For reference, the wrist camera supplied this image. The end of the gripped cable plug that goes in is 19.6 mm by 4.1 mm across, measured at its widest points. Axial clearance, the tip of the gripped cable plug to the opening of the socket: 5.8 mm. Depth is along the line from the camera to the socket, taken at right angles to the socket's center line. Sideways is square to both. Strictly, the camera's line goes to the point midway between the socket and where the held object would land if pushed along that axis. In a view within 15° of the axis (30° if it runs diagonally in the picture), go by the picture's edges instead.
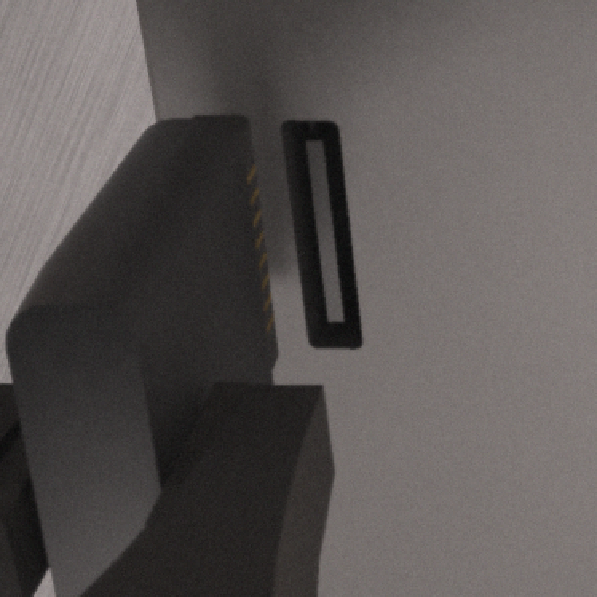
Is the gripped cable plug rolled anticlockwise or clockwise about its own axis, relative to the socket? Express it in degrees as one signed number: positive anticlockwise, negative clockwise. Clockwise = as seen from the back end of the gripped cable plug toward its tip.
0
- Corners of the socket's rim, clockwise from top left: (279, 119), (338, 120), (364, 349), (309, 348)
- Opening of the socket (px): (323, 238)
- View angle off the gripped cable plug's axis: 27°
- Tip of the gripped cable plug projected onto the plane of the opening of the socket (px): (256, 205)
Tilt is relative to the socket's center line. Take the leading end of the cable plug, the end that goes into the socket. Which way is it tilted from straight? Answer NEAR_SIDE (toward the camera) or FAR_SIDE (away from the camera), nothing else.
FAR_SIDE
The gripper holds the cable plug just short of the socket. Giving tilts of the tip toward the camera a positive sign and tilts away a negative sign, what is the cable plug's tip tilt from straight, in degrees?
-5°
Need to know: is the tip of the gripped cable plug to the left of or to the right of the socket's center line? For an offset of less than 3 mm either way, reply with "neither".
Left
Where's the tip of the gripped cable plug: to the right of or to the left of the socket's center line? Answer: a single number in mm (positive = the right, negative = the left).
-5
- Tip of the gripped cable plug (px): (236, 240)
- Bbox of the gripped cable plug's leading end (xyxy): [189, 113, 280, 360]
